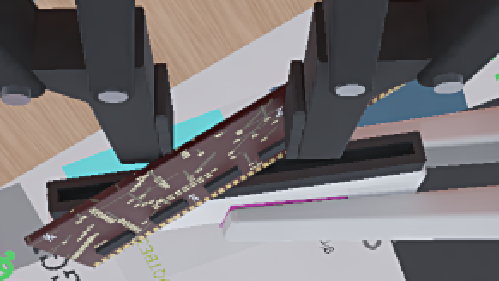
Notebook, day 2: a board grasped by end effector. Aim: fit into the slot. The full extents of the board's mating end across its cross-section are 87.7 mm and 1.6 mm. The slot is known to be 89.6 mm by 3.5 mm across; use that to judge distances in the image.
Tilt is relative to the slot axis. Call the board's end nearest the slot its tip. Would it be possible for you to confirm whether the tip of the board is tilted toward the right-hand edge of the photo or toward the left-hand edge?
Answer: It is tilted toward the right-hand edge.

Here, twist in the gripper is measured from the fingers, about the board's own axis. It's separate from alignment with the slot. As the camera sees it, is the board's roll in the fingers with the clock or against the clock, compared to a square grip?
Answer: against the clock

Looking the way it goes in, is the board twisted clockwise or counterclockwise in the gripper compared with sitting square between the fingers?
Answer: It's twisted counterclockwise in the gripper.

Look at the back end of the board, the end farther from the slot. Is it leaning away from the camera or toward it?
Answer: Toward it

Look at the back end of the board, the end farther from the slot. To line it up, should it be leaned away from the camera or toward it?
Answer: Away

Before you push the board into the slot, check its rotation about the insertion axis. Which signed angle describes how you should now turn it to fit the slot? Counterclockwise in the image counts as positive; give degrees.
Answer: -21°

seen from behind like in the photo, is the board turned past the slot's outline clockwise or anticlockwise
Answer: anticlockwise

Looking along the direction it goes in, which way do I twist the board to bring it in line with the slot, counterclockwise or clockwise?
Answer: Twist it 21° clockwise.

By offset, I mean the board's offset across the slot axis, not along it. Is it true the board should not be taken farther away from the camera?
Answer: No

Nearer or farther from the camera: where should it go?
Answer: farther

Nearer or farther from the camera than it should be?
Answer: nearer

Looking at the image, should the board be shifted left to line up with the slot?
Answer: Yes

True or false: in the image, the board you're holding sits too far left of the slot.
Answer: False
